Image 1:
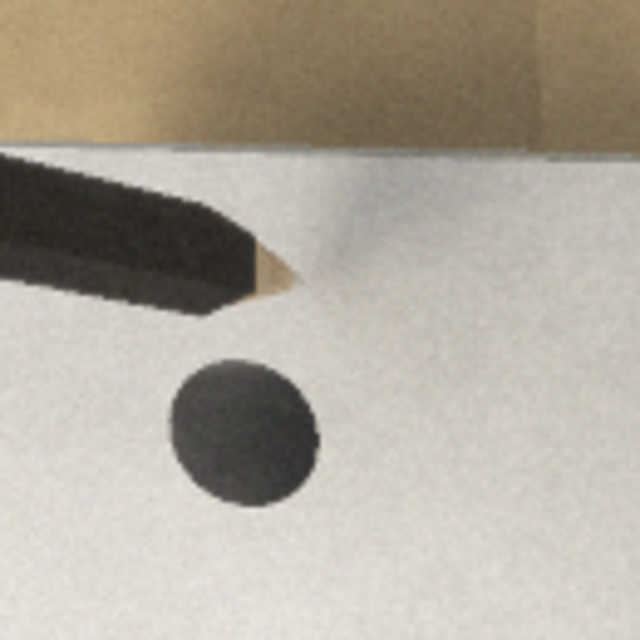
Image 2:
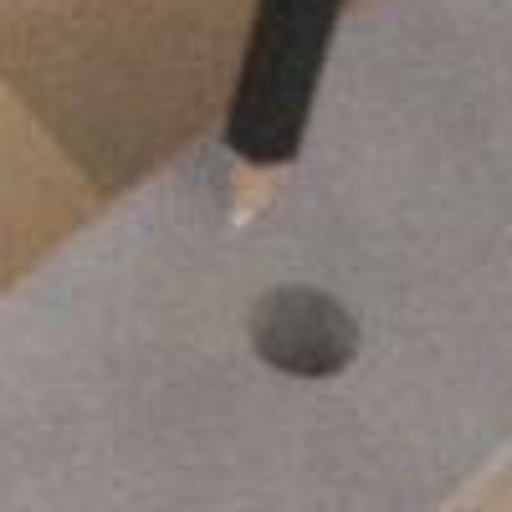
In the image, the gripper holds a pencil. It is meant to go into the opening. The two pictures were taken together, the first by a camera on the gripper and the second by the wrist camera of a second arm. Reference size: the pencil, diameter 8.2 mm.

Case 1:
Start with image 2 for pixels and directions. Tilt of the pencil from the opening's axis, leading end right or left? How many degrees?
right, 1°

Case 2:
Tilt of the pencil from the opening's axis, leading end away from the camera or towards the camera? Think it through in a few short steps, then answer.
If it were straight, the pencil would be seen about 42° from end-on
It's seen about 40° from end-on
Its tail end leans 42 - 40 = 2° towards the camera, so its leading end points away from the camera
So: away

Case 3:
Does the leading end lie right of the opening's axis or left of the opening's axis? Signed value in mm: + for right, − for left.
-8.8

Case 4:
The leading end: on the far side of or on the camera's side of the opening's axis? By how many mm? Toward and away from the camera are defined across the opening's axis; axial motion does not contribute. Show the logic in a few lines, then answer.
Image 2: leading end at (237, 225), opening at (301, 330)
Image 1: leading end at (300, 281), opening at (241, 432)
Let g be the gap along the axis, d the offset away from image 2's camera, and s the offset to the right in image 2
s ≈ -8.8 mm
In image 2 it looks 7.5 mm out along the axis: 0.65 g + 0.76 d + 0.01 s = 7.5
In image 1 it looks -3.6 mm out along the axis: 0.42 g - 0.82 d - 0.39 s = -3.6
Solving: g = 1.0 mm, d = 9.1 mm
So: far side, 9.1 mm
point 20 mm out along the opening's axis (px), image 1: (106, 413)
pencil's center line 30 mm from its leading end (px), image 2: (294, 18)
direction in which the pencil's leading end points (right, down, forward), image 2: [-0.11, 0.66, 0.74]
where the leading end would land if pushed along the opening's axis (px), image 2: (234, 233)
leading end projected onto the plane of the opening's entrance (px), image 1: (306, 283)
